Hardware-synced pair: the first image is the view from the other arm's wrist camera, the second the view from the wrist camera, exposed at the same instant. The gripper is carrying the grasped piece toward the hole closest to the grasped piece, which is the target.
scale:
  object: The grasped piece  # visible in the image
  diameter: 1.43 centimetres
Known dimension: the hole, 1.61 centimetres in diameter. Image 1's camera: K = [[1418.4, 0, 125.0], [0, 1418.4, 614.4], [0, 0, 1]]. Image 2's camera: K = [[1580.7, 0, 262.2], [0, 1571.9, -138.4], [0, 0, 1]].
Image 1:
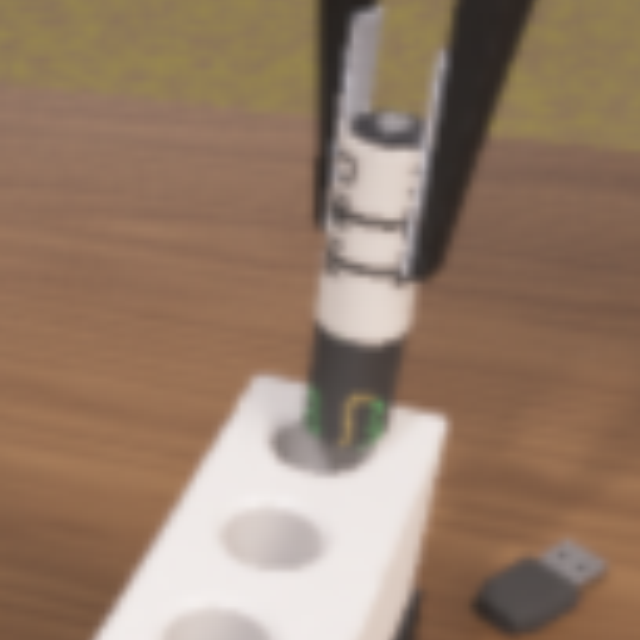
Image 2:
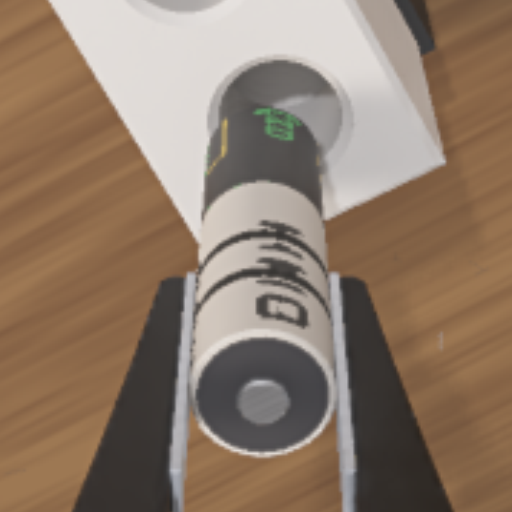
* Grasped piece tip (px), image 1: [345, 423]
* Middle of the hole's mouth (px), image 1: [319, 441]
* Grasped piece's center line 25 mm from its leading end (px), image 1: [367, 288]
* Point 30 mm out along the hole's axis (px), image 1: [343, 280]
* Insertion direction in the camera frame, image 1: [-0.03, 0.73, 0.68]
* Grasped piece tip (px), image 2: [262, 156]
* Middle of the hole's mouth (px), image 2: [280, 122]
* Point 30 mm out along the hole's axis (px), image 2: [283, 241]
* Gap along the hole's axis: 4 mm
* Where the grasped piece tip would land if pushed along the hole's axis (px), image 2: [262, 144]
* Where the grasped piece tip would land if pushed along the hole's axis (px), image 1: [342, 440]
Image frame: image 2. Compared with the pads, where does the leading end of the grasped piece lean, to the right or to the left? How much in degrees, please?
0°
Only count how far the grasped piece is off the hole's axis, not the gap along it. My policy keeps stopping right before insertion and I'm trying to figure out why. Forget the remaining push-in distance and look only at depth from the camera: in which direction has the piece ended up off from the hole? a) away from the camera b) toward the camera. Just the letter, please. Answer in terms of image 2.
a
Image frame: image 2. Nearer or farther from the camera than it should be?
farther
